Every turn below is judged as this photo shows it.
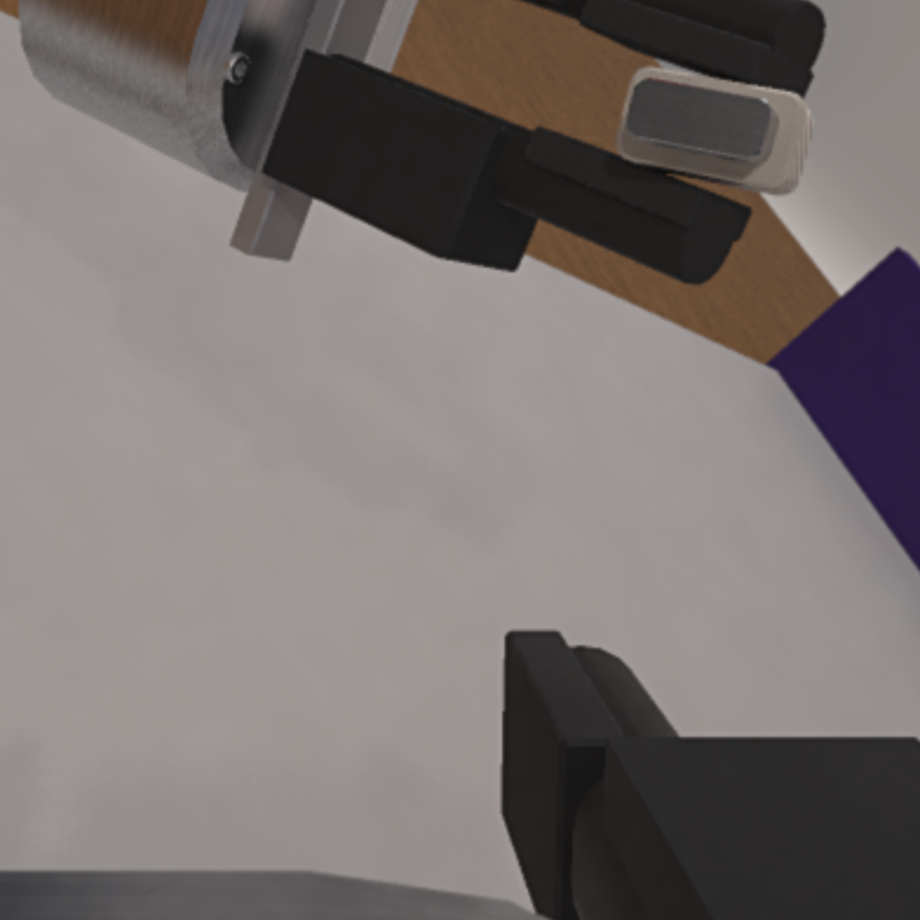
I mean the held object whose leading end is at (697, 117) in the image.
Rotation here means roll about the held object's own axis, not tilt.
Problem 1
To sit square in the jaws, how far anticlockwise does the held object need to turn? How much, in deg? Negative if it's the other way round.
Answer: -9
